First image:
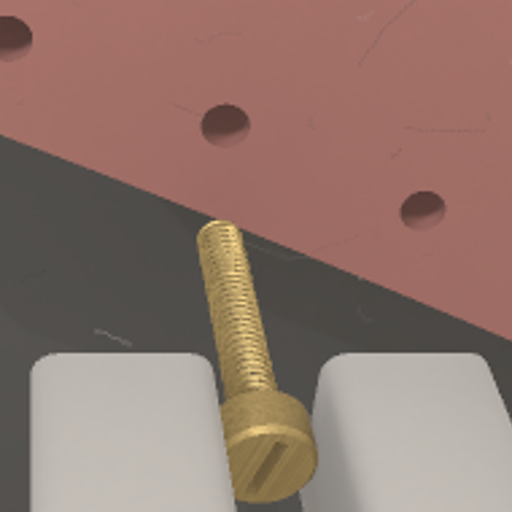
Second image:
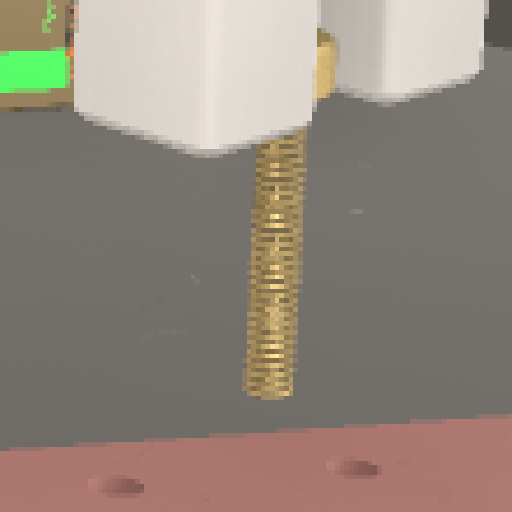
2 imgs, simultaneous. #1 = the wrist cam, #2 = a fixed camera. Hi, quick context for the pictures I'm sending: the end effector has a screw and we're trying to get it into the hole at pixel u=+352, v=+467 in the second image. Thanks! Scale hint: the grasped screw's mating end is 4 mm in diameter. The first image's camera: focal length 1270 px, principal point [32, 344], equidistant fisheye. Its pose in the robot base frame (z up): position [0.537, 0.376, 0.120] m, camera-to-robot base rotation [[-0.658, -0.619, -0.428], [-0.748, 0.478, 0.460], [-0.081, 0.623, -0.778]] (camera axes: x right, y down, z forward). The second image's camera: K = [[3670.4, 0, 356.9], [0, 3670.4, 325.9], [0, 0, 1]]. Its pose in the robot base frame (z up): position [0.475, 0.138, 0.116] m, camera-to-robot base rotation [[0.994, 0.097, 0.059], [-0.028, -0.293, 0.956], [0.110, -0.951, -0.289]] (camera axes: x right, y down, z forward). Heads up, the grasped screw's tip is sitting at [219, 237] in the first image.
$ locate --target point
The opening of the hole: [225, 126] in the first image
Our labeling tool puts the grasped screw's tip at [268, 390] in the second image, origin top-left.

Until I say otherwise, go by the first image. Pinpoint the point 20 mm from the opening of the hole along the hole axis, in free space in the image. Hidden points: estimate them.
[238, 259]

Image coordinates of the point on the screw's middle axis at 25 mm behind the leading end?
[259, 434]

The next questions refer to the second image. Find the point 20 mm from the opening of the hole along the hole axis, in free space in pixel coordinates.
[381, 216]

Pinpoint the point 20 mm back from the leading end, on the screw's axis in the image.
[281, 144]

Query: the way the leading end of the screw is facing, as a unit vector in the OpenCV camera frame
[-0.06, 0.94, 0.35]

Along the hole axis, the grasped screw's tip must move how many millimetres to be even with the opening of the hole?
4 mm

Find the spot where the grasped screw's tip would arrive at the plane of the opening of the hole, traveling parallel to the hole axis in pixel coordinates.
[263, 434]

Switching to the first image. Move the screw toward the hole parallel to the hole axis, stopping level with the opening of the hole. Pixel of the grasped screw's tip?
[217, 214]

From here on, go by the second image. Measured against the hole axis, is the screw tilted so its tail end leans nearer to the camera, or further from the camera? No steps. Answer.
Nearer

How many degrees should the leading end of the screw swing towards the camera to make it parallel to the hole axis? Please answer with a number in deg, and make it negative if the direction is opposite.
4

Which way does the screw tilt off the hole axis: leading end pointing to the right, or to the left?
Right

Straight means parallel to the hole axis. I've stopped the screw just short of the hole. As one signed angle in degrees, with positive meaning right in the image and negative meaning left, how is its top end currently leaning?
-3°

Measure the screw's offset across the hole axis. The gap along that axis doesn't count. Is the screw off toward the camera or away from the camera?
away from the camera

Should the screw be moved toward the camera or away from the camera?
toward the camera

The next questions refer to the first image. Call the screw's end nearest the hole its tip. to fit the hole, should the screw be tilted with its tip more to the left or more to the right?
right

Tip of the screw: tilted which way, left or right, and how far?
5° to the left
